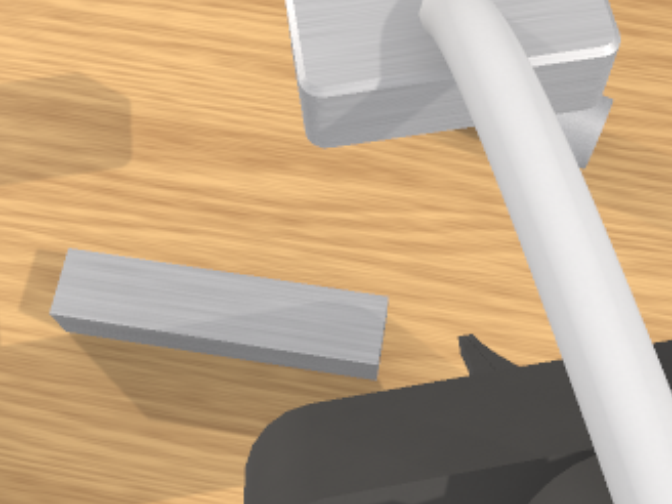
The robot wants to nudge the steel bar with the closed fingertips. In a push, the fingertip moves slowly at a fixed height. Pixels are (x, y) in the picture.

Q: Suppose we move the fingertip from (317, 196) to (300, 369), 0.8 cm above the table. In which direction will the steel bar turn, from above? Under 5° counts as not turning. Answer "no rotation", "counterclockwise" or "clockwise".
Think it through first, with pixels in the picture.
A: In the picture, it goes mostly down.
The center of mass is at (223, 314).
The push's line passes right of the center of mass.
Pushing down, right of the center of mass, turns it clockwise.
Answer: clockwise
